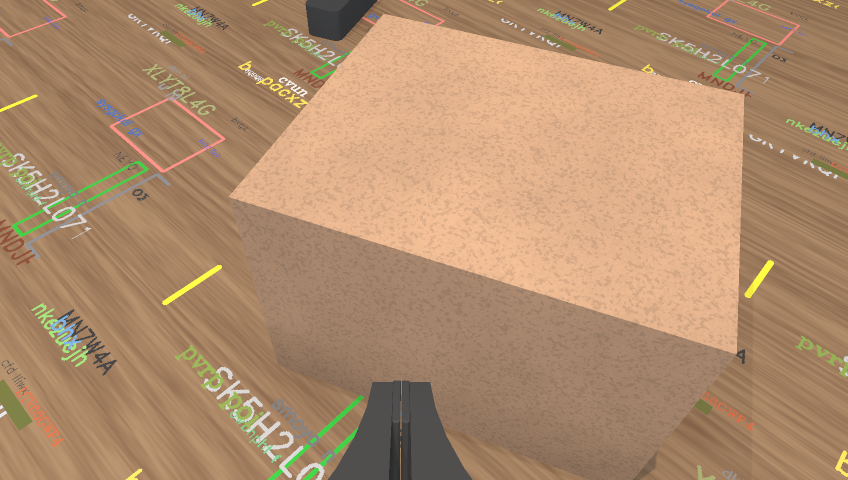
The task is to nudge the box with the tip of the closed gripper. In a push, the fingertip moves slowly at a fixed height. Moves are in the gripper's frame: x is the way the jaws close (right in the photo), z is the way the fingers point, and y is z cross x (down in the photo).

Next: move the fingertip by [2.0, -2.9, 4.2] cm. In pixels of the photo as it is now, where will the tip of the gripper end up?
[474, 235]

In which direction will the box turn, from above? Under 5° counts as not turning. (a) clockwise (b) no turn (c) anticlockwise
b

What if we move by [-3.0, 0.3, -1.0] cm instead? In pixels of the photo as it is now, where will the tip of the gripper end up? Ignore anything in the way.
[250, 450]

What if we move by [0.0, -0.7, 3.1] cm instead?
[402, 326]
